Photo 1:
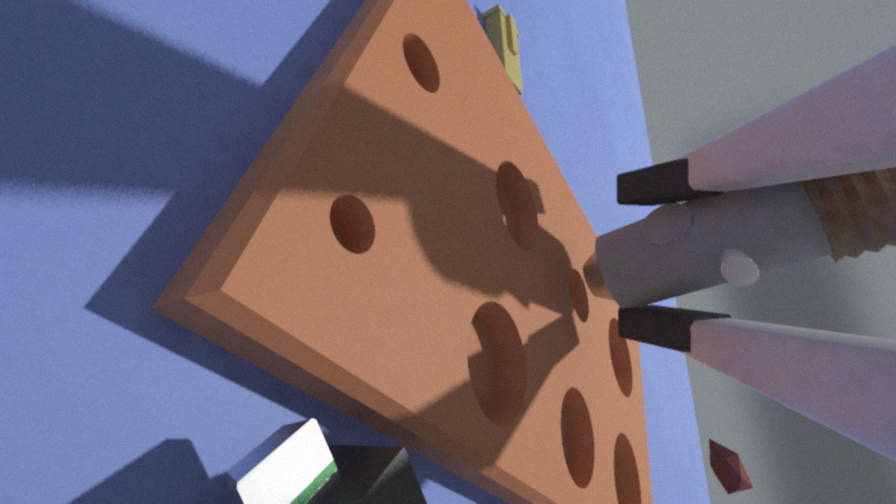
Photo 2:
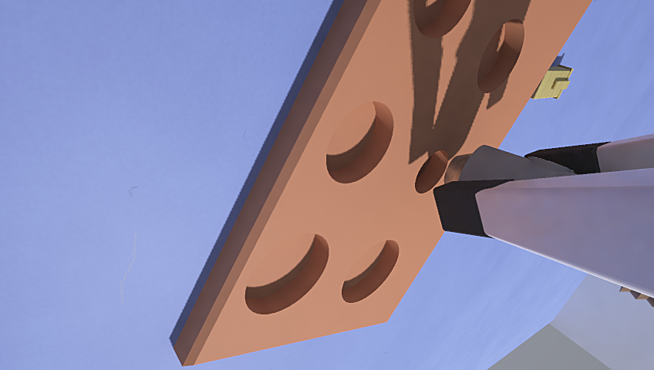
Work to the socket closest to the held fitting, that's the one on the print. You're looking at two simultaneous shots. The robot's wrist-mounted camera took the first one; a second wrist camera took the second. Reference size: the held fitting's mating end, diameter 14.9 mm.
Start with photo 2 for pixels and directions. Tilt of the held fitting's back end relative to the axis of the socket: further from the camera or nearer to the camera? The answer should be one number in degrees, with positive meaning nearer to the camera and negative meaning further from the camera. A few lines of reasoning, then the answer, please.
Tip at (452, 170)
10 mm back along its center line: (481, 182)
If it were straight, that would be at (478, 186)
The difference has a component of 0.6 px further from the camera
At about 1.19 px/mm, that's 0.6 / 1.19 = 0.5 mm
Its back end leans asin(0.5 / 10) = 3° that way, so its tip points nearer to the camera
Answer: -3
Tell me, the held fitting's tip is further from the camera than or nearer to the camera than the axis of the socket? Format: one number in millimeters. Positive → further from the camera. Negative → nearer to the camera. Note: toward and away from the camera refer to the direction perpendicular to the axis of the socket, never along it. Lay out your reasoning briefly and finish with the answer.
Photo 2: tip at (452, 170), socket at (431, 172)
Photo 1: tip at (591, 279), socket at (579, 295)
Let g be the gap along the axis, d the offset away from photo 2's camera, and s the offset downward in photo 2
s ≈ -3.9 mm
In photo 2 it looks 5.3 mm out along the axis: 0.89 g + 0.45 d + 0.01 s = 5.3
In photo 1 it looks -3.9 mm across the axis (down is positive): -0.78 d + 0.63 s = -3.9
Solving: g = 5.1 mm, d = 1.8 mm
Answer: +1.8
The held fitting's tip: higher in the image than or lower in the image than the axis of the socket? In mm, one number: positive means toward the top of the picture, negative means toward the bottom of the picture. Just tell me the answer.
+3.9
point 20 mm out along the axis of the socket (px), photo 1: (650, 283)
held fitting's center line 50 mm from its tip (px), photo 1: (798, 211)
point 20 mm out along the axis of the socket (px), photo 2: (483, 203)
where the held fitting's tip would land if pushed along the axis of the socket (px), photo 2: (440, 163)
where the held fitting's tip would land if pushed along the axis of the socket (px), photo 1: (574, 282)
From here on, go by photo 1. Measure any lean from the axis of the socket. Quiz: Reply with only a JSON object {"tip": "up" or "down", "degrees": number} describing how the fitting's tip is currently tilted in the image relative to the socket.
{"tip": "down", "degrees": 8}
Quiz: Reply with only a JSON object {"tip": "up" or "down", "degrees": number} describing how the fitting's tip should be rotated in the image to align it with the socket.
{"tip": "up", "degrees": 8}
